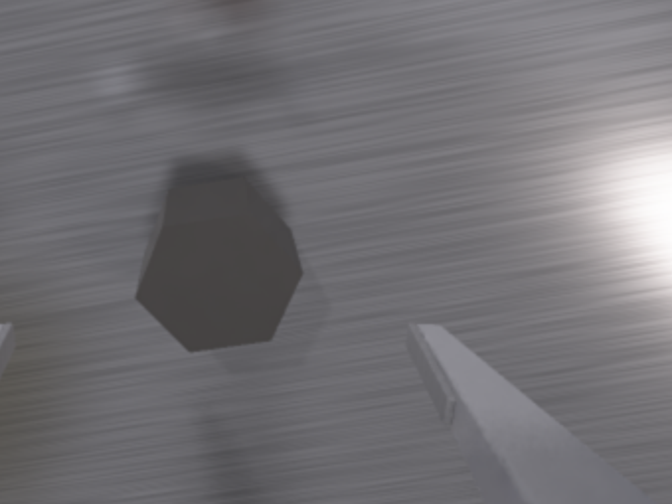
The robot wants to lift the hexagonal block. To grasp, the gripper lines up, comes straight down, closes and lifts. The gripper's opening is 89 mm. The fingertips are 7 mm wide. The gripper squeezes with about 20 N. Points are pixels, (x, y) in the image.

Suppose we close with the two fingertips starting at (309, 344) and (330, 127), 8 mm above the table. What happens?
The fingers miss it, and close on air.
